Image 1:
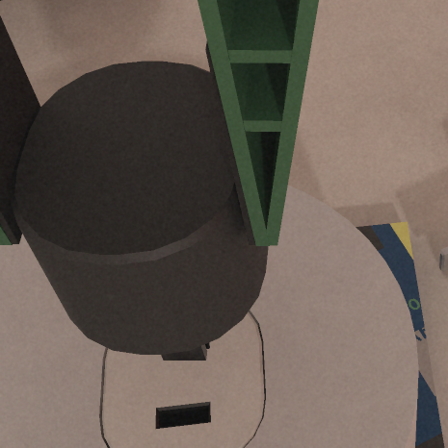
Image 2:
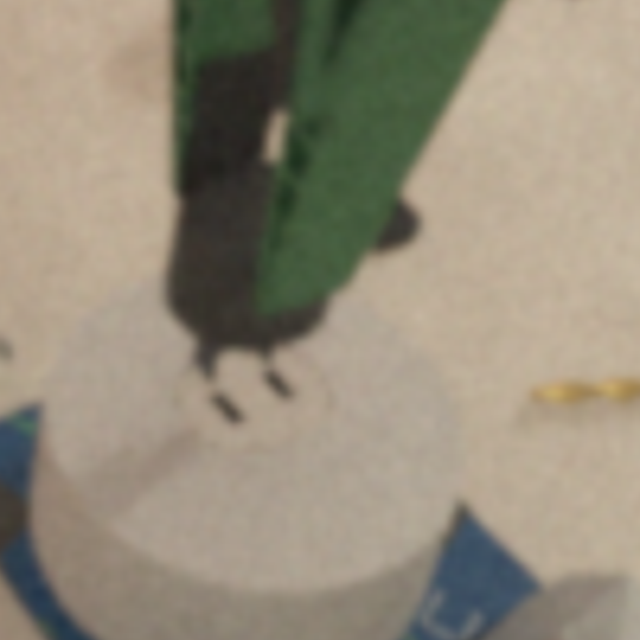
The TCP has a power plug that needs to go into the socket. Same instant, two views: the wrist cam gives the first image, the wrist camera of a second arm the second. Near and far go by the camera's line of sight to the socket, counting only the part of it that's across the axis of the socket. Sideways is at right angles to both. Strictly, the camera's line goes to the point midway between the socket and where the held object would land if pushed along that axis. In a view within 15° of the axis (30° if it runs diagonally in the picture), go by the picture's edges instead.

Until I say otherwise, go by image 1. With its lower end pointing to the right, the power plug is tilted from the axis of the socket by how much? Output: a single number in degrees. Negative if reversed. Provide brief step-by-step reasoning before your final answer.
Lower end at [191, 319]
30 mm back along its center line: [150, 201]
If it were straight, that would be at [150, 201]
The difference has a component of 0.0 px to the left
At about 8.15 px/mm, that's 0.0 / 8.15 = 0.0 mm
Its top leans asin(0.0 / 30) = 0° that way
=> 0
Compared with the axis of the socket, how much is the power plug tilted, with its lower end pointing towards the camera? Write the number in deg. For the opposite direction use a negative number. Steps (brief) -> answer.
If it were straight, the power plug would be seen about 32° from end-on
It's seen about 32° from end-on
Its top leans 32 - 32 = 0°
=> 0
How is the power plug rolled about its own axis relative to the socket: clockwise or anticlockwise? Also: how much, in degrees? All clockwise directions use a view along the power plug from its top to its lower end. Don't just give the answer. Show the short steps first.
Across its lower end, its midline runs from [170, 319] to [212, 319]
Matched to the socket, that would run from [170, 322] to [212, 317]
So it's rolled about 8° clockwise
=> 8 deg clockwise
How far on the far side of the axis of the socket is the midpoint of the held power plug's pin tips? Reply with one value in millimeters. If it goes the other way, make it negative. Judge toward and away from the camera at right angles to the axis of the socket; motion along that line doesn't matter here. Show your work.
Image 1: lower end at [191, 319], socket at [183, 377]
Image 2: lower end at [231, 364], socket at [253, 396]
Let g be the gap along the axis, d the offset away from image 1's camera, and s the offset to the right in image 1
s ≈ 4.2 mm
In image 1 it looks 7.6 mm out along the axis: 0.48 g + 0.88 d - 0.02 s = 7.6
In image 2 it looks 4.8 mm out along the axis: 0.69 g - 0.66 d + 0.31 s = 4.8
Solving: g = 8.8 mm, d = 3.9 mm
=> +3.9
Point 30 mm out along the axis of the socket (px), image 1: [141, 274]
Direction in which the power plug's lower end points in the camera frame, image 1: [-0.01, 0.59, 0.81]
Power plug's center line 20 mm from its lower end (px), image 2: [247, 289]
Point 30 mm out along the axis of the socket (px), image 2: [278, 285]
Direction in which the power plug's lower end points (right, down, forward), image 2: [-0.13, 0.79, 0.59]
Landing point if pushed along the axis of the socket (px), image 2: [224, 396]
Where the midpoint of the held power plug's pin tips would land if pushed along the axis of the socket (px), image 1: [201, 347]
